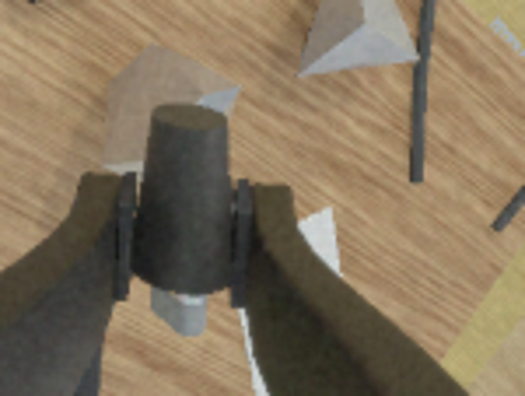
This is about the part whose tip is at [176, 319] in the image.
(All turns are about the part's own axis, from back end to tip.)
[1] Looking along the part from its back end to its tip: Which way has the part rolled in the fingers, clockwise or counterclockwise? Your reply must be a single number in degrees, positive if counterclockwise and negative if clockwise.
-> 31
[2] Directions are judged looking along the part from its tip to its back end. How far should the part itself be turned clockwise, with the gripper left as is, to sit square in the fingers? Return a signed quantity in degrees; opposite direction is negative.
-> -31
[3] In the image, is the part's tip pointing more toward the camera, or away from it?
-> away
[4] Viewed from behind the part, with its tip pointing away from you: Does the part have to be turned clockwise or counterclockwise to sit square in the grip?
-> clockwise
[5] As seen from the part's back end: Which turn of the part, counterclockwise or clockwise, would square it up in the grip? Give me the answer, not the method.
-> clockwise
